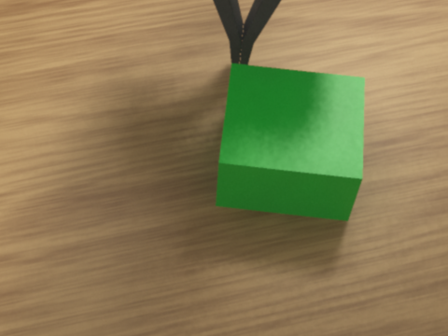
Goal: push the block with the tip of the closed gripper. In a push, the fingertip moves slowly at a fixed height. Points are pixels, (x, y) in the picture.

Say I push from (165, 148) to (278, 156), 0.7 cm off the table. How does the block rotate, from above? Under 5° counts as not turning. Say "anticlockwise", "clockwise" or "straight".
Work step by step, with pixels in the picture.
In the picture, it goes mostly right.
The center of mass is at (289, 142). Projected to the push's height, it's at (287, 156).
The push's line passes through the center of mass.
Pushing right, through the center of mass, slides it with almost no turn.
Answer: straight
